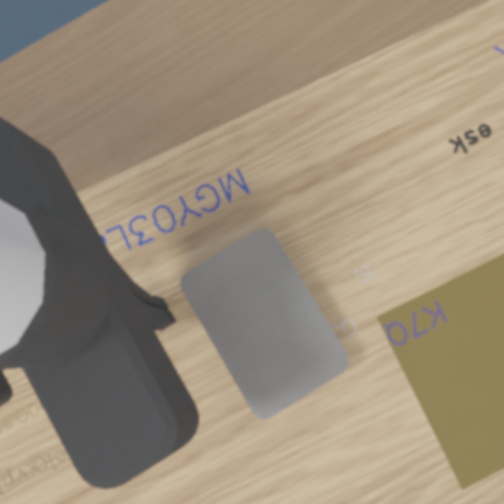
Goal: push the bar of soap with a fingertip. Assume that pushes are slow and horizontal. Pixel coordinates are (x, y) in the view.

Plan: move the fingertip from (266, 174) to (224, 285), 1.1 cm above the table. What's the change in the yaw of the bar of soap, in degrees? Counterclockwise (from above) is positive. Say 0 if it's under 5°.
18
